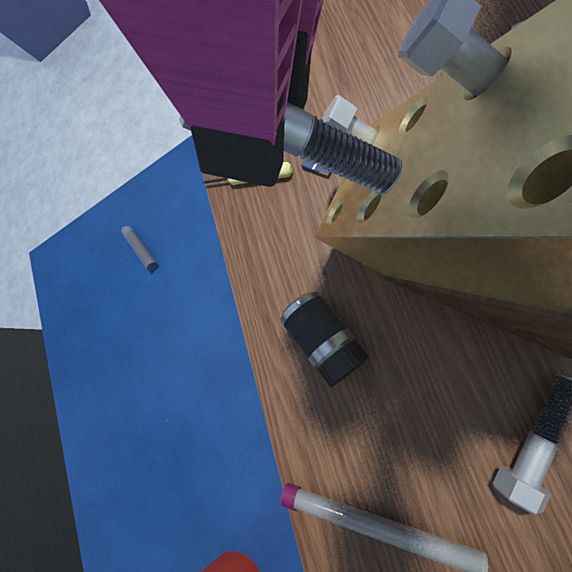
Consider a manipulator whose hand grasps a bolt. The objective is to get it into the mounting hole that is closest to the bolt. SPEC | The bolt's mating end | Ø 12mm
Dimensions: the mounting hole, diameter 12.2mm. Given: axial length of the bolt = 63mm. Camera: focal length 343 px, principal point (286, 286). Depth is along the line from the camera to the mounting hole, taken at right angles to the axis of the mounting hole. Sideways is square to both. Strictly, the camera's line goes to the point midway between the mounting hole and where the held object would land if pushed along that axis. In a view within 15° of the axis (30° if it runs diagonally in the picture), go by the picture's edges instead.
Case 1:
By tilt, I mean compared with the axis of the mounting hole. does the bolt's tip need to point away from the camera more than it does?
no
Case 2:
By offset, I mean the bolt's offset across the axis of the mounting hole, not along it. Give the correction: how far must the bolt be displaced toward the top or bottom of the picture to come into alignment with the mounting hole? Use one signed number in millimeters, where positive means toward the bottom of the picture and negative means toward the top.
-1.4 mm
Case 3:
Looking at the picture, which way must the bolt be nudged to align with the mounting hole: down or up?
Up
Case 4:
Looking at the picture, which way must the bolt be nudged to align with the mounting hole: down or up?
Up
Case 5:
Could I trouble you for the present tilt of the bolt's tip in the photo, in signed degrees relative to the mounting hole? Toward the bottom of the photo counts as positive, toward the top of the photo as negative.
-6°
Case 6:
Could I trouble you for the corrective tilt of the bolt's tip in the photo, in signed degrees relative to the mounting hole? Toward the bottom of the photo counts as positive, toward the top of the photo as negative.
+6°
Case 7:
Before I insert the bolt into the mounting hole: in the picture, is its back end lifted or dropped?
Dropped
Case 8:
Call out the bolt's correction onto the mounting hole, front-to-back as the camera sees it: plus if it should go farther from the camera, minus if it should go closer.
-3.9 mm
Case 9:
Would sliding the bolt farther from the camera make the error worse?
Yes
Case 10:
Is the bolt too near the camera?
No
